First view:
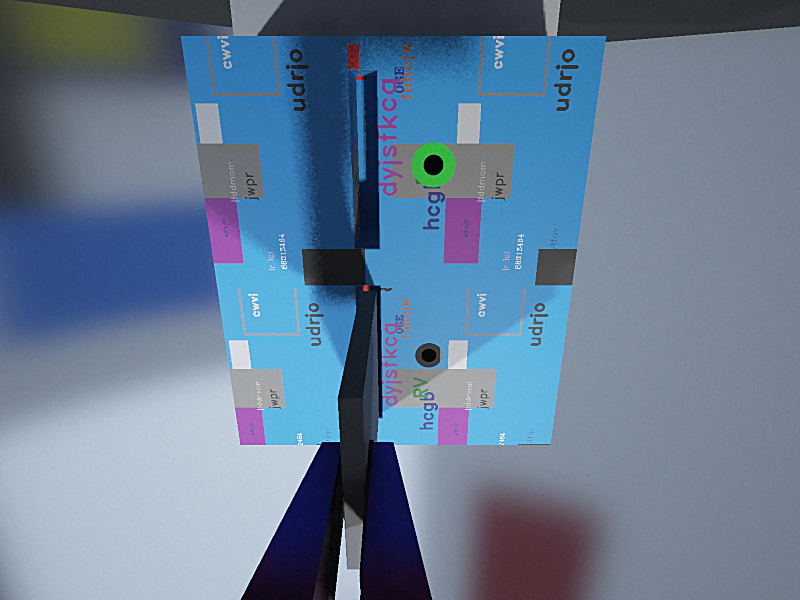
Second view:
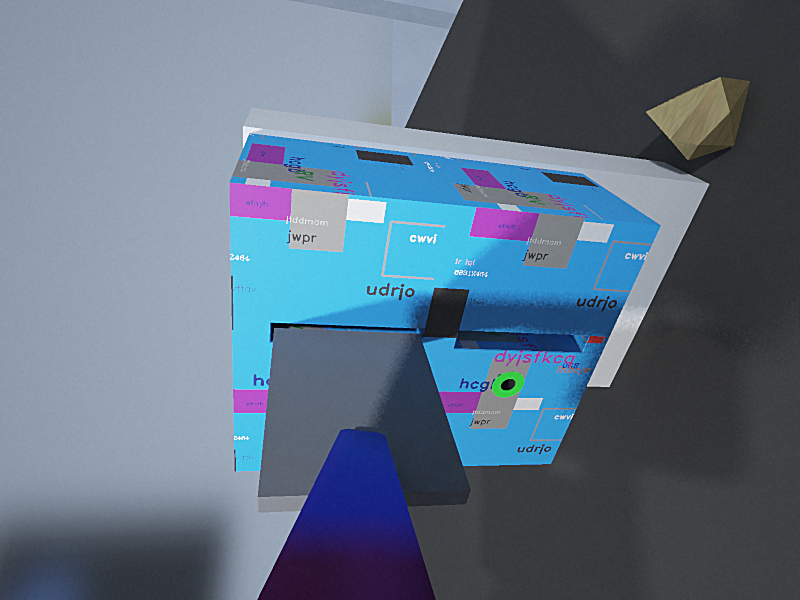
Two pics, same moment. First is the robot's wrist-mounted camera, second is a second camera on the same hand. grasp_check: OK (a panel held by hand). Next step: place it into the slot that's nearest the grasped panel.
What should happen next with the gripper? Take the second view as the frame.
It's lined up and straight, so push it straight in.
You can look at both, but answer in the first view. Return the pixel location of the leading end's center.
(370, 356)
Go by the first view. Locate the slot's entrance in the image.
(369, 355)
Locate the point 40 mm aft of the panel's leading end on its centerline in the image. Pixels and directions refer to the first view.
(357, 465)
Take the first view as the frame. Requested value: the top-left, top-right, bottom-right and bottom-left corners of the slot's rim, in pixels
(355, 285), (380, 285), (382, 417), (360, 417)
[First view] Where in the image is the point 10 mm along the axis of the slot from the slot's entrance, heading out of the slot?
(367, 375)
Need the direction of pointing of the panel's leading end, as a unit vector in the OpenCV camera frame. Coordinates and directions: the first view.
[0.00, -0.37, 0.93]
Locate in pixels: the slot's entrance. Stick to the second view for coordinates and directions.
(349, 335)
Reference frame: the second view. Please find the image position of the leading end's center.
(348, 336)
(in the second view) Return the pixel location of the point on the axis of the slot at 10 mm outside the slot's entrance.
(352, 361)
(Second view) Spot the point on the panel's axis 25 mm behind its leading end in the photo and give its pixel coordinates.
(357, 410)
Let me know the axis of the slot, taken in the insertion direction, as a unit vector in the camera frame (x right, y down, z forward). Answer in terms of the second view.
[-0.16, -0.53, 0.83]
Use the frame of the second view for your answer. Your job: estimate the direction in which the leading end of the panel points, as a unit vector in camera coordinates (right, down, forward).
[-0.16, -0.53, 0.84]
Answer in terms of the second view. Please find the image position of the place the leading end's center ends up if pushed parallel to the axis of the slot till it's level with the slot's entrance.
(348, 336)
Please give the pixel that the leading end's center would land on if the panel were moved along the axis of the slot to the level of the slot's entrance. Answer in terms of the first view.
(370, 356)
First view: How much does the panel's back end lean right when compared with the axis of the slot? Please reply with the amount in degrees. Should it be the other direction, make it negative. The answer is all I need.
0
